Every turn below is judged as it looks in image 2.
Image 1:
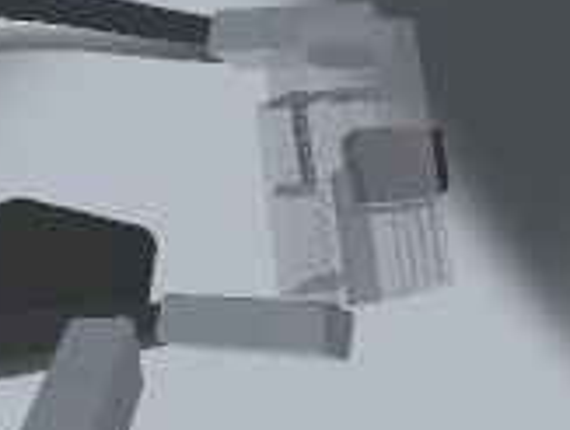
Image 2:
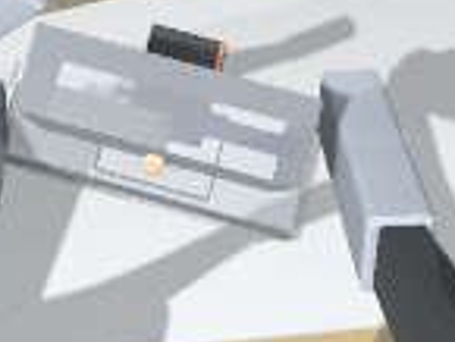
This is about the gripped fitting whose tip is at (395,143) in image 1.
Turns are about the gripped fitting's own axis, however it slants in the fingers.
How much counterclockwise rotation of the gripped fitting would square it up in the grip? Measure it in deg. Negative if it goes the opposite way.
+17
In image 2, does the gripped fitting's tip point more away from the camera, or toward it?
Away
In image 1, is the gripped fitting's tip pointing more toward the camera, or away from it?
Toward
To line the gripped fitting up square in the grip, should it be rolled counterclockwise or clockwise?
Counterclockwise
